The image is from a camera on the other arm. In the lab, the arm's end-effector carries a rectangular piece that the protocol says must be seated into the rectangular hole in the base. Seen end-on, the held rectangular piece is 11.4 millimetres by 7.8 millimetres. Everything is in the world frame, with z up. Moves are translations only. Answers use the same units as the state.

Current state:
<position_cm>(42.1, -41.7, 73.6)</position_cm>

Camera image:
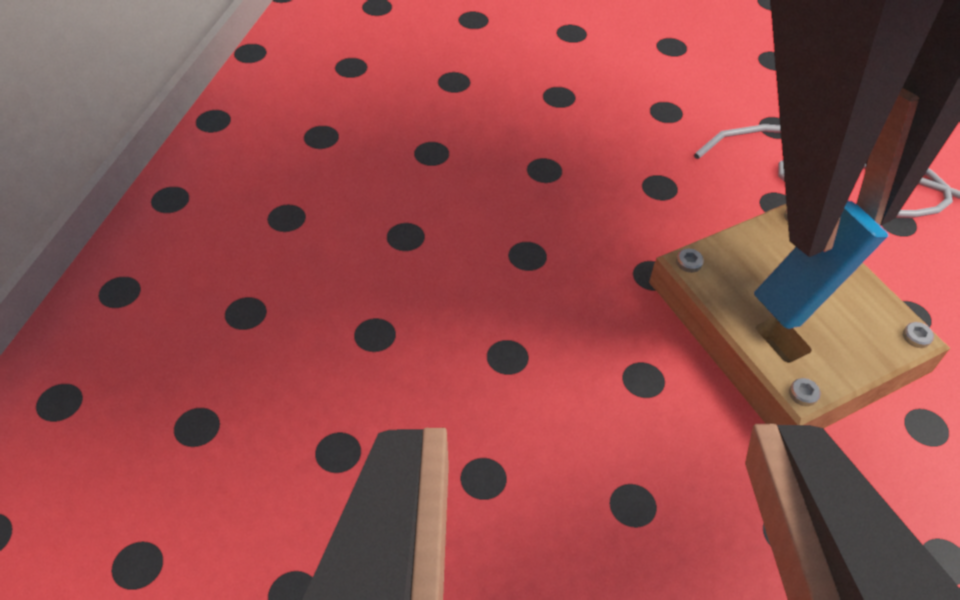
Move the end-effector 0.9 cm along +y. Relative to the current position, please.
(0.0, 0.9, 0.0)
